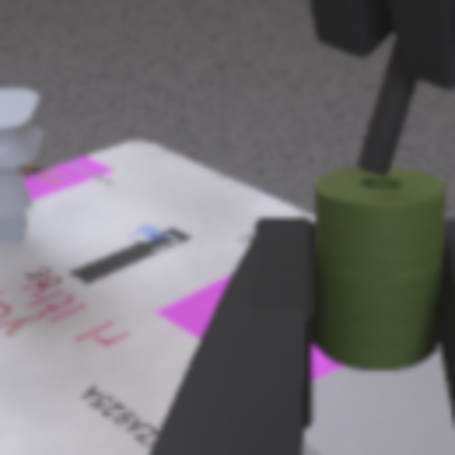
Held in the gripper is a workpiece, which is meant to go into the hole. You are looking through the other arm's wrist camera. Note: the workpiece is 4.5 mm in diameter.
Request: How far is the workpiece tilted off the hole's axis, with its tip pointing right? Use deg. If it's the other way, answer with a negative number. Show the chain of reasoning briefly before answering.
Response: Tip at [372, 170]
10 mm back along its center line: [394, 98]
If it were straight, that would be at [374, 96]
The difference has a component of 20.3 px right
At about 7.74 px/mm, that's 20.3 / 7.74 = 2.6 mm
Its tail end leans asin(2.6 / 10) = 15° that way, so its tip points left
=> -15
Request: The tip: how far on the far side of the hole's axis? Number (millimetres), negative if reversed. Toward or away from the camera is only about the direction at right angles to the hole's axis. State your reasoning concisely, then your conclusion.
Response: Tip at [372, 170], hole at [380, 183]
Gap along the axis ≈ 2.4 mm
Pushed straight in, it lands at [371, 188]
Its miss has a component of 4.7 px towards the camera
Scale that way ≈ 2.12 px/mm
Offset = 4.7 / 2.12 = 2.2 mm
=> -2.2
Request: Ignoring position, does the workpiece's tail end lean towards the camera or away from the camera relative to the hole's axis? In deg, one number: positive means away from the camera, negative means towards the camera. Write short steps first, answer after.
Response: If it were straight, the workpiece would be seen about 74° from end-on
It's seen about 80° from end-on
Its tail end leans 80 - 74 = 6° away from the camera, so its tip points towards the camera
=> 6
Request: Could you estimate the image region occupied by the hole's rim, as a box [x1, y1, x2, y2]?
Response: [359, 177, 401, 189]
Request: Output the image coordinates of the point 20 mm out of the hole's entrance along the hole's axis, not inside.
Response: [385, 34]
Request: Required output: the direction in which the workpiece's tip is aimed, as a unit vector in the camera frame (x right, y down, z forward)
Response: [-0.28, 0.93, 0.24]
